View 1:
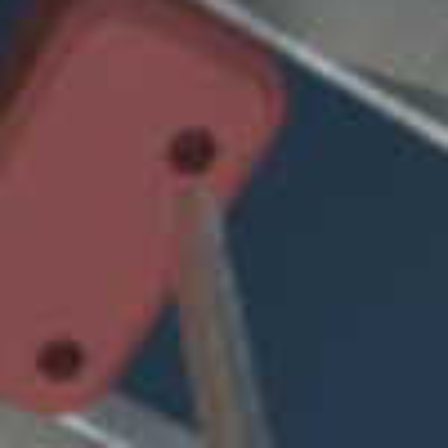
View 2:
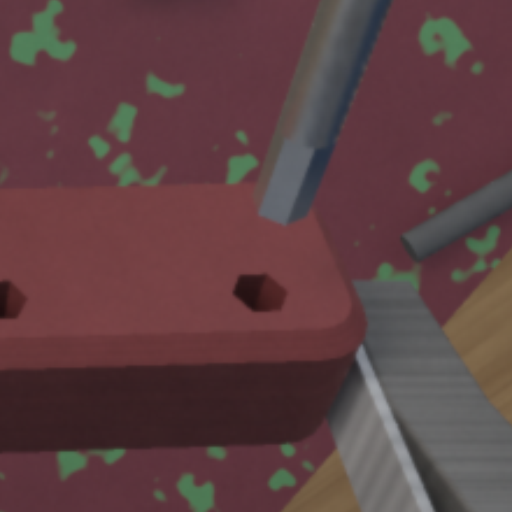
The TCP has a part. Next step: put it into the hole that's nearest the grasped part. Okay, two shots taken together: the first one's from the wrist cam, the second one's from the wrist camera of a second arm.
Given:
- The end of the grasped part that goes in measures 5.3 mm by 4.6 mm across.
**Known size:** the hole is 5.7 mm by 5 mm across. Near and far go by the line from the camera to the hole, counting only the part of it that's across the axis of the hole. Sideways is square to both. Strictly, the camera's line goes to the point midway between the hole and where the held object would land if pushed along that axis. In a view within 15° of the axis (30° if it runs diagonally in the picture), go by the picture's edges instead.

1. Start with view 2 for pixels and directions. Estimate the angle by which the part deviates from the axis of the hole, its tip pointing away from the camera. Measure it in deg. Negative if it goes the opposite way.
-1

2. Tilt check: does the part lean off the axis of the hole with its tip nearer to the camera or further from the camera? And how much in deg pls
1° nearer

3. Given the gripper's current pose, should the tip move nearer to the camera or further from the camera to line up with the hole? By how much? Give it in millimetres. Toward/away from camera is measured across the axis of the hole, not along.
1 mm nearer
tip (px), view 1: [189, 204]
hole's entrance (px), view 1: [191, 152]
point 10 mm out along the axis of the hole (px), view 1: [201, 197]
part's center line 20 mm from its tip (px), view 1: [208, 301]
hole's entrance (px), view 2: [260, 292]
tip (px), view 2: [278, 208]
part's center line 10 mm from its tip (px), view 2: [308, 128]
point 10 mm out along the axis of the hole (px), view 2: [286, 224]
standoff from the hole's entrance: 11 mm
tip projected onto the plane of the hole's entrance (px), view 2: [250, 284]
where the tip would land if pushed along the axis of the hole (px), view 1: [179, 153]
